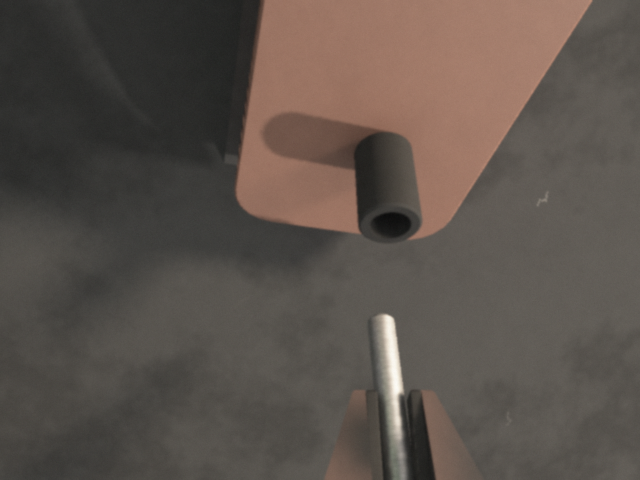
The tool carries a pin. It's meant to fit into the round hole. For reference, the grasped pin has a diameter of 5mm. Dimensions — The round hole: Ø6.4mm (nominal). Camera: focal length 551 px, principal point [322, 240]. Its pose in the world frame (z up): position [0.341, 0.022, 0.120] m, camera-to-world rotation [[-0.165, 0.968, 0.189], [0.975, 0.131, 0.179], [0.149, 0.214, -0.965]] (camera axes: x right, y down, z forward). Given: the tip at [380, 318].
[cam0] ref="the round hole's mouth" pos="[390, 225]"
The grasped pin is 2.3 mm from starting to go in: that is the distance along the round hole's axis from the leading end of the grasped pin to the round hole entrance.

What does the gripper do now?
Tilt the pin's tail end 2 degrees left, pivoting on its tip. Move the pin 3.0 mm right and 24.1 mm closer to the camera. Then push it straight in.

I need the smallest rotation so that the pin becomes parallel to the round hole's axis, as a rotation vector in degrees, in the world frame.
[2, 0, -1]
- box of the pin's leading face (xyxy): [370, 313, 389, 322]
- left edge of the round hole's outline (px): [369, 227]
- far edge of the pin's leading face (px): [380, 322]
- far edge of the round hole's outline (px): [391, 238]
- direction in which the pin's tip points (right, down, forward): [-0.04, -0.80, 0.61]
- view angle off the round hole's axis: 52 degrees
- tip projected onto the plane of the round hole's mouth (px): [379, 307]
